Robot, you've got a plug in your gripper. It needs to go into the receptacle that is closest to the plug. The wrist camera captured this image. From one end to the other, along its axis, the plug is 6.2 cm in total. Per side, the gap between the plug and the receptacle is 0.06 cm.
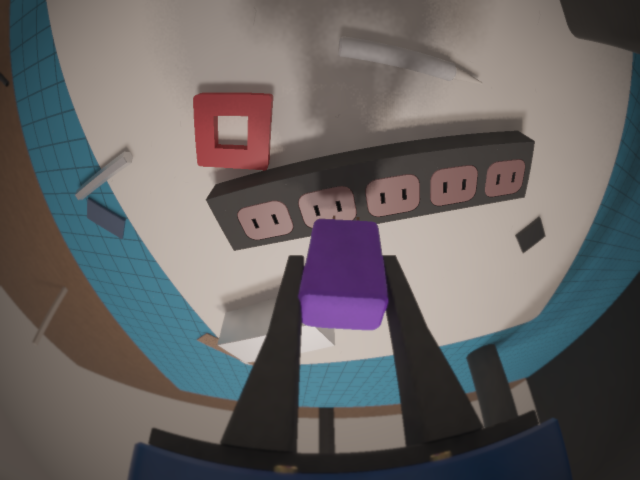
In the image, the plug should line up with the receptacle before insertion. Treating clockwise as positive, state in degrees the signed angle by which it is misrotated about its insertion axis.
+13°
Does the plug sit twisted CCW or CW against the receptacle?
It sits twisted 13° CW.
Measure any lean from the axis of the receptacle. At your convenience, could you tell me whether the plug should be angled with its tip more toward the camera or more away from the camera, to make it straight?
Toward
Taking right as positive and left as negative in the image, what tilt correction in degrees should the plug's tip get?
-6°
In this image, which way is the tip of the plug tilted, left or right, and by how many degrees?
Right, 6 degrees
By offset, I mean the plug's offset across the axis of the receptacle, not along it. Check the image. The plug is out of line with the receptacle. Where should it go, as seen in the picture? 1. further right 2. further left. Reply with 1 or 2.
2
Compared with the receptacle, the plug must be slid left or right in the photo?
Left
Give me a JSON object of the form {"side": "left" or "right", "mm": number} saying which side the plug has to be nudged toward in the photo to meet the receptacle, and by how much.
{"side": "left", "mm": 9}
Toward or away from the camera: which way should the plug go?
Toward the camera
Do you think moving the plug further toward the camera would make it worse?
No
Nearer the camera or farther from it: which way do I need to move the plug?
Nearer the camera.
